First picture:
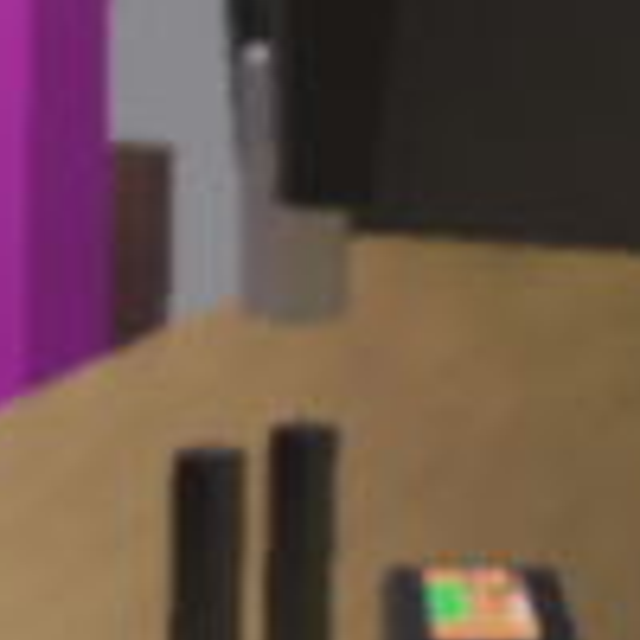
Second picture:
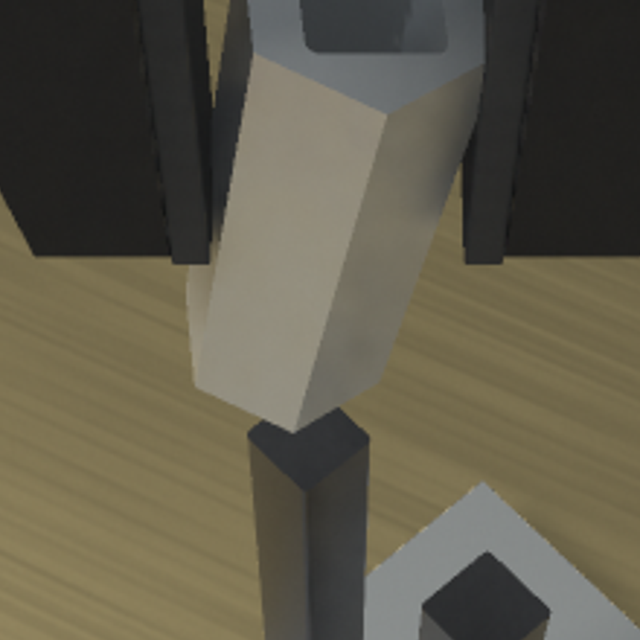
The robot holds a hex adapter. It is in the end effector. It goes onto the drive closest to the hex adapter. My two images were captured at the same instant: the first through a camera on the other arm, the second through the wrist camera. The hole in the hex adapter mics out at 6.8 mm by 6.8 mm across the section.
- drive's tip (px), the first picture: [303, 426]
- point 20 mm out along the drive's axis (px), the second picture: [304, 267]
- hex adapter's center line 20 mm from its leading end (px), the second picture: [330, 148]
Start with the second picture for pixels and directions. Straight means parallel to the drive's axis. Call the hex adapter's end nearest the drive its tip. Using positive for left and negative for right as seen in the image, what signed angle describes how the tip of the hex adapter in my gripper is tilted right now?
9°
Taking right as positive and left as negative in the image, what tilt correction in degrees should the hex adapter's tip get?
9°
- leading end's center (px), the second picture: [281, 339]
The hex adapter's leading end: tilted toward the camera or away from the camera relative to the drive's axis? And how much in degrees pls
away, 4°
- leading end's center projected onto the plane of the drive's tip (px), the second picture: [287, 450]
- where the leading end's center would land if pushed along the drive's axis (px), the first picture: [292, 424]
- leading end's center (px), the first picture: [295, 312]
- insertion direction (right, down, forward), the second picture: [0.01, 0.40, 0.92]
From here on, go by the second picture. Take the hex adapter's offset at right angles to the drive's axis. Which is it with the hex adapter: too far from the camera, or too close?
Too close to the camera, 1.0 mm.
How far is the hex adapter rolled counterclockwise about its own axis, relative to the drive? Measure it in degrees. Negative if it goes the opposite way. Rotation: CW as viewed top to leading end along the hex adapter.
-35
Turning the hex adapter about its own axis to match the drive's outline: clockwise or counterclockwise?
counterclockwise
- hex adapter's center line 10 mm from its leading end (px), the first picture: [296, 233]
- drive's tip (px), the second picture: [308, 436]
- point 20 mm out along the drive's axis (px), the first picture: [308, 264]
